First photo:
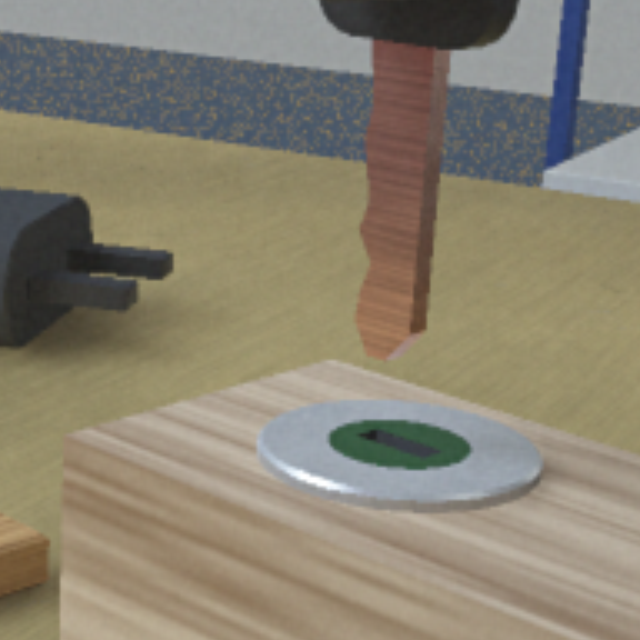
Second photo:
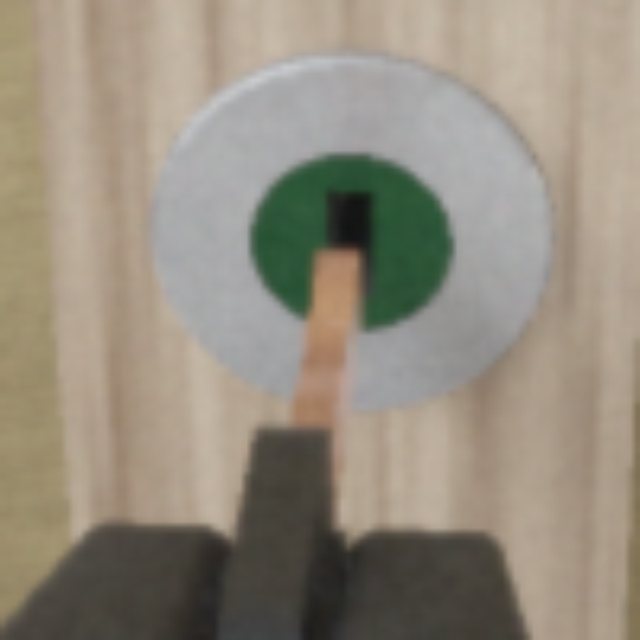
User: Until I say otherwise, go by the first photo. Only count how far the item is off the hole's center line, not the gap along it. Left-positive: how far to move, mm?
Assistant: -2.1 mm
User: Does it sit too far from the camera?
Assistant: Yes.
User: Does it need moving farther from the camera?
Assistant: No.
